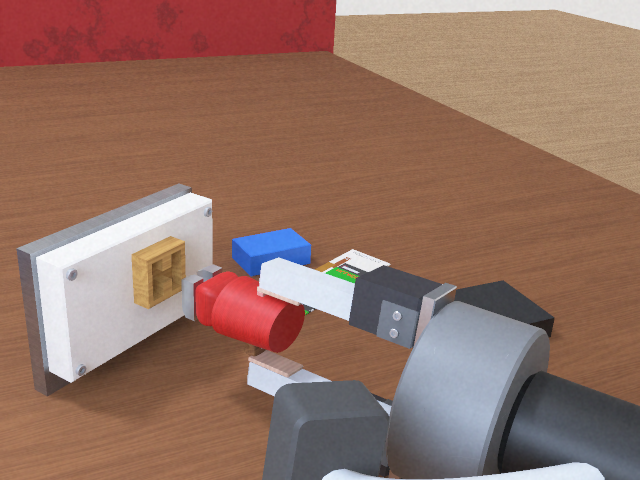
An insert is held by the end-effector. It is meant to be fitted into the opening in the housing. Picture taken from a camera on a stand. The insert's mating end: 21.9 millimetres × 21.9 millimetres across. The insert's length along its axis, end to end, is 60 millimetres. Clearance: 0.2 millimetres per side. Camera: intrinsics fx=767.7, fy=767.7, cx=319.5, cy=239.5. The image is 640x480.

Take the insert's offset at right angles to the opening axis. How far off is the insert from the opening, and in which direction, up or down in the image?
1.2 mm down
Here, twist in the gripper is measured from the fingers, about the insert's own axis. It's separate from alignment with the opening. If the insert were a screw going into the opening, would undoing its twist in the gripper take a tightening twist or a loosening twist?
It would take a tightening twist of 9 degrees.
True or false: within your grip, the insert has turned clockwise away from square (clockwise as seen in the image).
False
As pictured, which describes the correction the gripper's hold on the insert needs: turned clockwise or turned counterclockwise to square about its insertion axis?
It needs to be turned clockwise.
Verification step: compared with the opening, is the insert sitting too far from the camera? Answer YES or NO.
NO
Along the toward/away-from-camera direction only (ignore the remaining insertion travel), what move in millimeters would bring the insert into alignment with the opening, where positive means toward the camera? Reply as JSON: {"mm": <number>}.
{"mm": -3.0}
